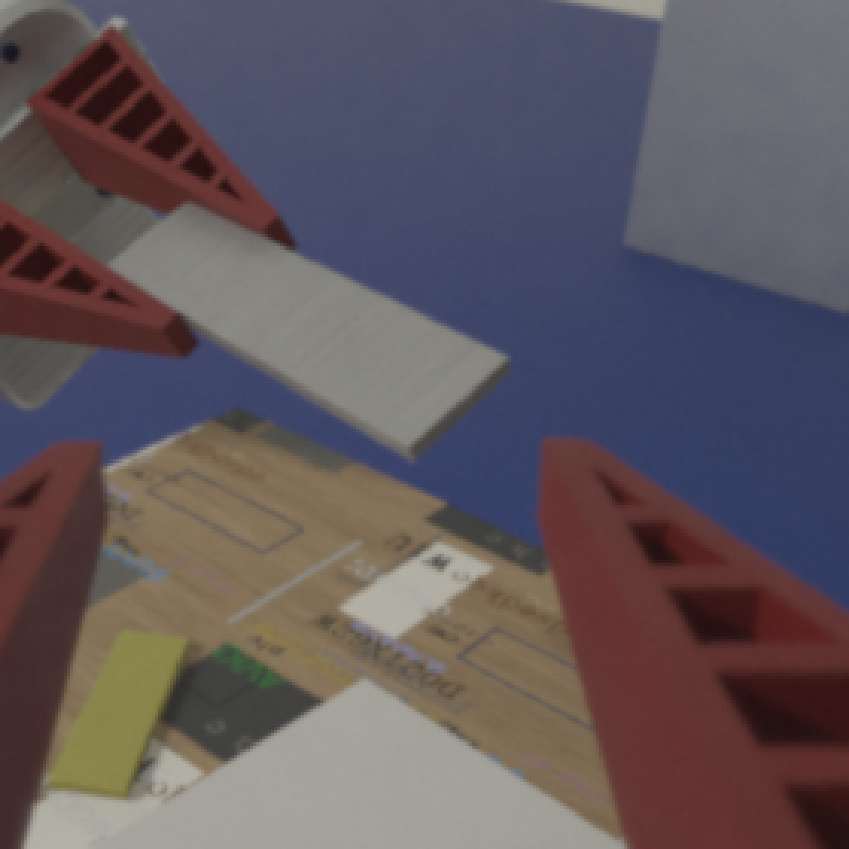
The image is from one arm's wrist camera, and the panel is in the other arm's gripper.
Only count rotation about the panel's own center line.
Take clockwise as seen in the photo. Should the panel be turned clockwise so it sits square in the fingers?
No
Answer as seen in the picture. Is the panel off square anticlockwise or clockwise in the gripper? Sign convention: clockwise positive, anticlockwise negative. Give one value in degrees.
6
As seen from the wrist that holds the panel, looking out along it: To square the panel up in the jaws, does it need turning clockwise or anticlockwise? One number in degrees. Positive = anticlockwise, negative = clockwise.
-6
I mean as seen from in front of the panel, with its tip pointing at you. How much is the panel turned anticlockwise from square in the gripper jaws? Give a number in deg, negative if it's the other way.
-6
